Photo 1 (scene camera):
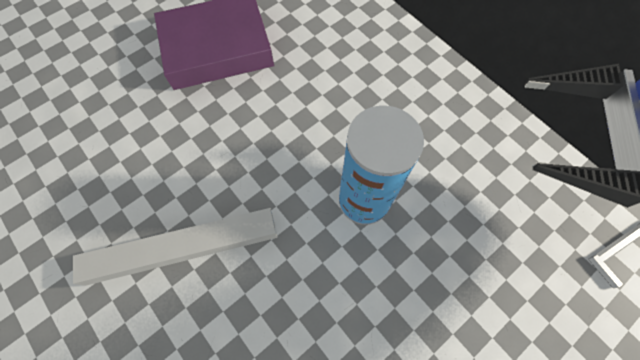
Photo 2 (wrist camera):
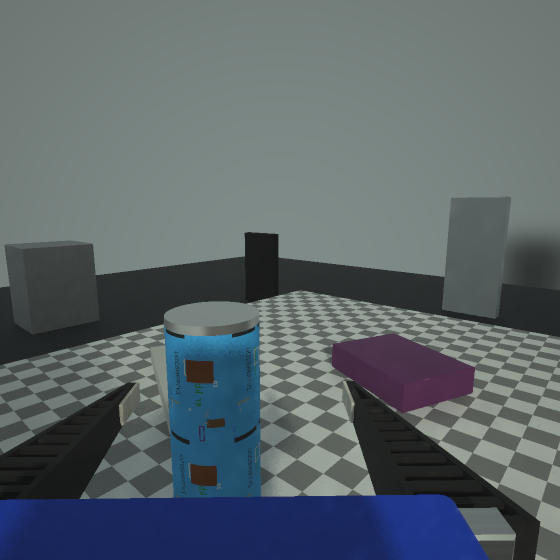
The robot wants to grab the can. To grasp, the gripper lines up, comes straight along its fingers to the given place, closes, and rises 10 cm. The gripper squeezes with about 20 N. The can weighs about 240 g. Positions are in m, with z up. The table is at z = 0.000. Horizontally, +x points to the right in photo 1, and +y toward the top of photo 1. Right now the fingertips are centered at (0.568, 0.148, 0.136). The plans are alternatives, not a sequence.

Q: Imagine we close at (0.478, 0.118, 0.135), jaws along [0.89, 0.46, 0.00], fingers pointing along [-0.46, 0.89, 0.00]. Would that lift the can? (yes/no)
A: no

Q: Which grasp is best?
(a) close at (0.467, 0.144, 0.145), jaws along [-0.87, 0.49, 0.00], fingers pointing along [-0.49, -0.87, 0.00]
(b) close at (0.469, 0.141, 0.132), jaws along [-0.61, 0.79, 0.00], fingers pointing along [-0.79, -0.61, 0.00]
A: (b)

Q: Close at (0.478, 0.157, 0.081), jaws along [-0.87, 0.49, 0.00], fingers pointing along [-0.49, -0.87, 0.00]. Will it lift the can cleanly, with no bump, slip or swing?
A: No

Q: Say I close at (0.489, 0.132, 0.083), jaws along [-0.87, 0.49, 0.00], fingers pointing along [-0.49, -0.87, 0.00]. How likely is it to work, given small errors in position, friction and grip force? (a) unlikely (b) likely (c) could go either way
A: a

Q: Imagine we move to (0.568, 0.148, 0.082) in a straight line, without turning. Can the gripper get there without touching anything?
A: Yes

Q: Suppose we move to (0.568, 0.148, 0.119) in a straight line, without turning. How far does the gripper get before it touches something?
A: All the way

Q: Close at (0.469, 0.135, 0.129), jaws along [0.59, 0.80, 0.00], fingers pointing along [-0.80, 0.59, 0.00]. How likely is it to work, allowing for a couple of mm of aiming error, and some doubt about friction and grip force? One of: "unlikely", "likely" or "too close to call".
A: likely
